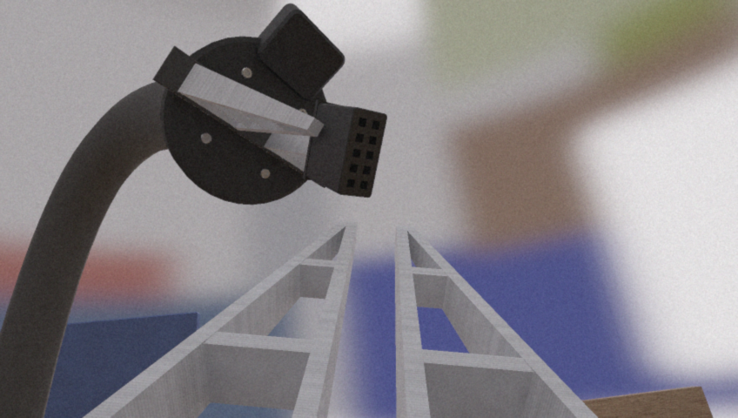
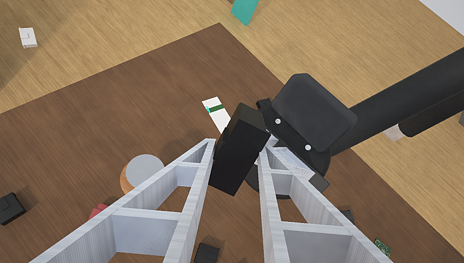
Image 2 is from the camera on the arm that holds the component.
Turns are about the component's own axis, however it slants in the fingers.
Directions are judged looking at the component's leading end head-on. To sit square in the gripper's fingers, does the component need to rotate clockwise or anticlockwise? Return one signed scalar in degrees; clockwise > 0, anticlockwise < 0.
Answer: +24

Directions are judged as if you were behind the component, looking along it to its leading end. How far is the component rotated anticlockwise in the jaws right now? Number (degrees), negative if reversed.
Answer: -24

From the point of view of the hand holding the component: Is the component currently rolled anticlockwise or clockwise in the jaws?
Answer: clockwise

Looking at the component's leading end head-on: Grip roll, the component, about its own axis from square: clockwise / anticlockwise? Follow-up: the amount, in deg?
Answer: anticlockwise, 24°
